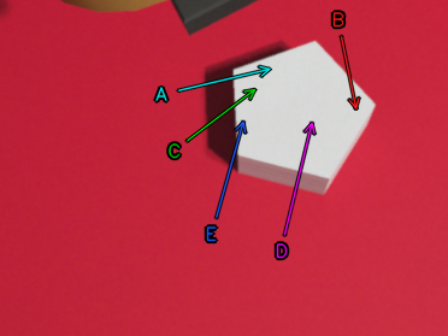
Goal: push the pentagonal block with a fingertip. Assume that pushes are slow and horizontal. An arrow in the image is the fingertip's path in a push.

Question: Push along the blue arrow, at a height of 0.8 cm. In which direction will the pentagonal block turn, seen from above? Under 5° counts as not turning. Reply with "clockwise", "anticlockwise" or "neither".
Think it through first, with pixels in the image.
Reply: The push goes from (216, 217) to (243, 122).
In the image, it goes mostly up.
The center of mass is at (296, 118).
The push's line passes left of the center of mass.
Pushing up, left of the center of mass, turns it clockwise.
Answer: clockwise
